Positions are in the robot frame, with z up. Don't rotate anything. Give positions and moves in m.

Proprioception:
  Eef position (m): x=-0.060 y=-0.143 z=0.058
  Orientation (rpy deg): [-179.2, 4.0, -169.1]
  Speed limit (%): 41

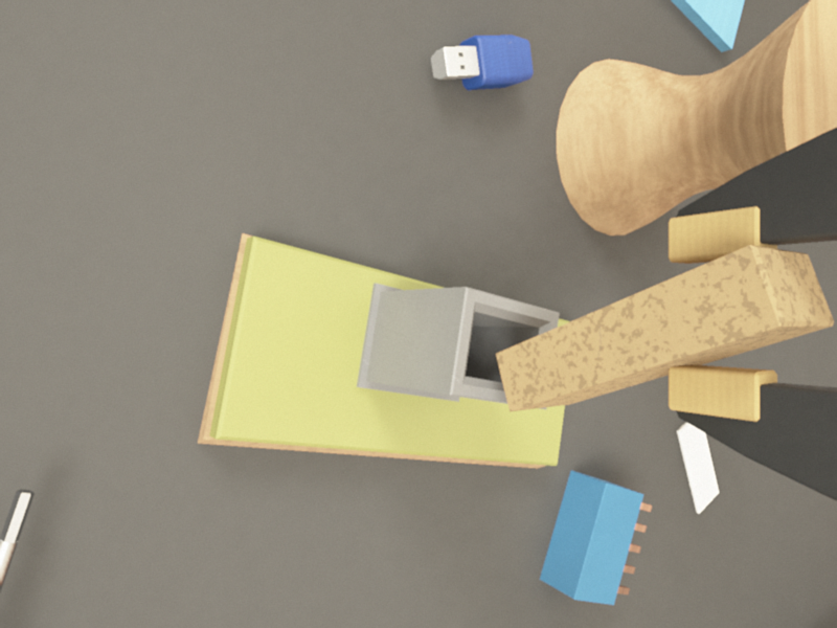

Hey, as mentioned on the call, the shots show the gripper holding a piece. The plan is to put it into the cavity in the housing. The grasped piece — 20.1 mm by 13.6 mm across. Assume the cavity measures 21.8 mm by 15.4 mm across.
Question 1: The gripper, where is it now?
x=-0.060 y=-0.143 z=0.058
